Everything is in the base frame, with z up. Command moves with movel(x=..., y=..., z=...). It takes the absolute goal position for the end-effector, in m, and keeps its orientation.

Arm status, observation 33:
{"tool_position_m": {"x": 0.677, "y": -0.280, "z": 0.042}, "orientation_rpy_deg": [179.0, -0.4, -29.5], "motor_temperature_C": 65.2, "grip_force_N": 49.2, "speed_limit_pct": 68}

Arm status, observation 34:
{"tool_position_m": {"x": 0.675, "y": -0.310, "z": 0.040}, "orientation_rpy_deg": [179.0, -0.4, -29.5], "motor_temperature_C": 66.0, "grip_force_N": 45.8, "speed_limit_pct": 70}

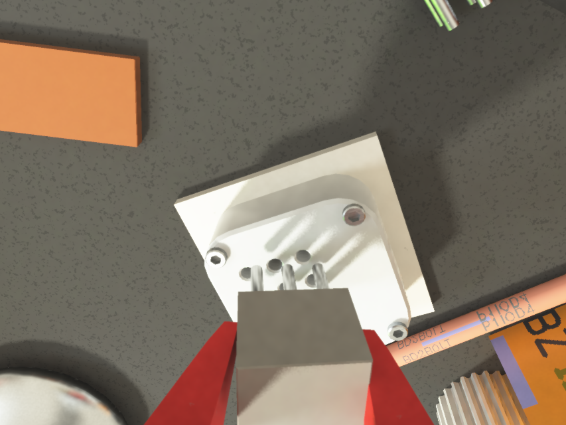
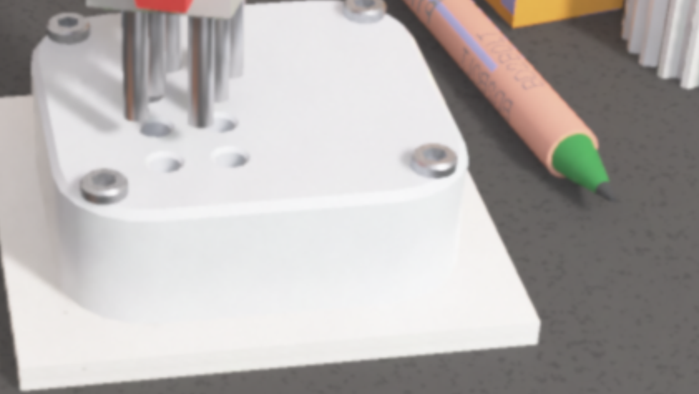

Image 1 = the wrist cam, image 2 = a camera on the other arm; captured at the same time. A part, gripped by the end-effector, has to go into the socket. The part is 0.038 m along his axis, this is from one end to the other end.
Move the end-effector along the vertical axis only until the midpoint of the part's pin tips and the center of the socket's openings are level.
movel(x=0.675, y=-0.310, z=0.037)
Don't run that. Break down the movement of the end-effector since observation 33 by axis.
{"x": -0.002, "y": -0.030, "z": -0.002}
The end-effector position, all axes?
{"x": 0.675, "y": -0.310, "z": 0.040}
